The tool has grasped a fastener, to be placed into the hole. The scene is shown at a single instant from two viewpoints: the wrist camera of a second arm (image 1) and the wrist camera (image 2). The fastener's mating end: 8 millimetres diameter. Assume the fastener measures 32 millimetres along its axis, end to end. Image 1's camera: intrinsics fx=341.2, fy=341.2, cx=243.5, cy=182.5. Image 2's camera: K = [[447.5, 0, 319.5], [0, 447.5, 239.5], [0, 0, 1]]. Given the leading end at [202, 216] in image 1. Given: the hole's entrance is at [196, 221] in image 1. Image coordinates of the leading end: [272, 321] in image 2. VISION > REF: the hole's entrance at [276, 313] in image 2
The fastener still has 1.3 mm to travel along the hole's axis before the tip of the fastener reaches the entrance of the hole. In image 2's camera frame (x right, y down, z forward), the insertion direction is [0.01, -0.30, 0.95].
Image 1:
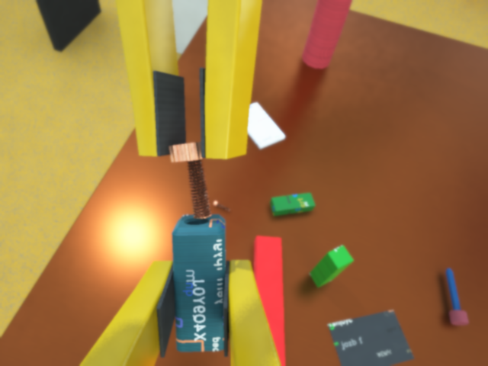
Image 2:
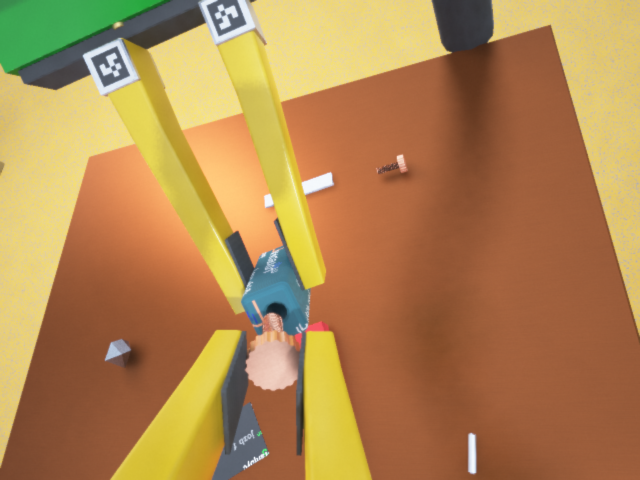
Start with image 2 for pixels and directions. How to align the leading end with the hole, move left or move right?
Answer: Right
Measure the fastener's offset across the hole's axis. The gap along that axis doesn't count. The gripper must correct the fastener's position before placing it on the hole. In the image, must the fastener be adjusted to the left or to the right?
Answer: To the right
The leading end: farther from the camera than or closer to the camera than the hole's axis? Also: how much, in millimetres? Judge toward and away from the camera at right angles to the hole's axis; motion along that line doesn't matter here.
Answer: 3.3 mm farther
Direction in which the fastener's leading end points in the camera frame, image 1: [0.13, 0.98, 0.13]
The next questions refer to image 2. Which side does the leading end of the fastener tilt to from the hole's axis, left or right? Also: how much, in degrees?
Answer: 8° left
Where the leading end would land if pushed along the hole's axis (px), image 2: [272, 319]
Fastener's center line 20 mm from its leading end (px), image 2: [273, 347]
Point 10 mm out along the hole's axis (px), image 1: [195, 198]
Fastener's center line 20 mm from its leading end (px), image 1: [195, 170]
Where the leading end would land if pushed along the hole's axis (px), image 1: [202, 219]
